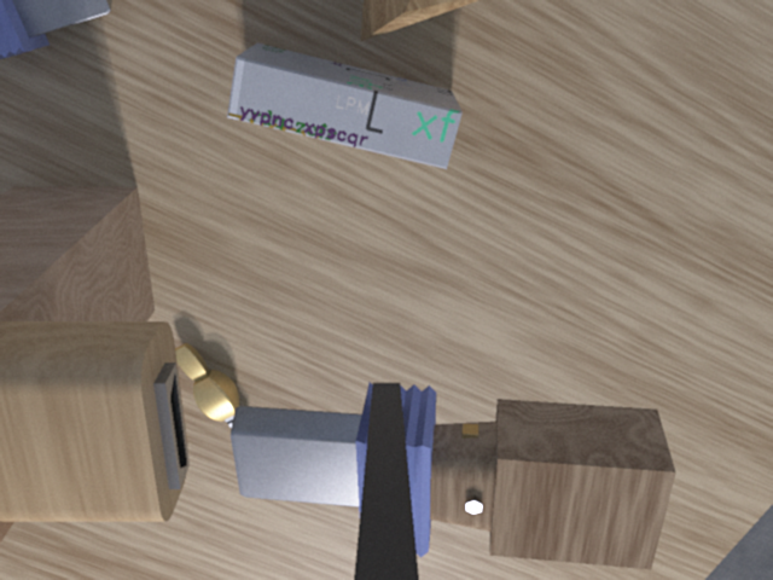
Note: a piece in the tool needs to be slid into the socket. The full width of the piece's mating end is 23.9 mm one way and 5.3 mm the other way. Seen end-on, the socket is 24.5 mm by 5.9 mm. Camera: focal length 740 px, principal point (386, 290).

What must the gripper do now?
Swing the piece's back end 4 degrees toward the top of the picture and 6 degrees to the far side, pivoting on its leading end. Roll it 7 degrees clockwise, as seen from its back end. Shift the piece 6 mm toward the top of the picture and 9 mm to the far side. Then push it straight in.
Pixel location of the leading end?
(238, 457)
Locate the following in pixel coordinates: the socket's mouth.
(178, 426)
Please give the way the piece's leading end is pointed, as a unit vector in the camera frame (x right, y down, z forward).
[-0.99, -0.05, 0.11]
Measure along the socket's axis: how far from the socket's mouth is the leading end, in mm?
15 mm
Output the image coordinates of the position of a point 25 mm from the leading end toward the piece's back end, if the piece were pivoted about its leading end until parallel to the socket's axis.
(358, 457)
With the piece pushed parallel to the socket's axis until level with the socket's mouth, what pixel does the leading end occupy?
(164, 457)
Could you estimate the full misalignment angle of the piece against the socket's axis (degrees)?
7
